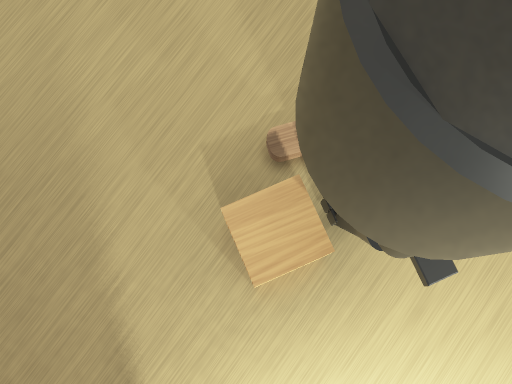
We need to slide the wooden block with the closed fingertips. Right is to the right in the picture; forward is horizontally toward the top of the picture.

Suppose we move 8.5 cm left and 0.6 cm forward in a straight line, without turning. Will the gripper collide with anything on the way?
Yes.
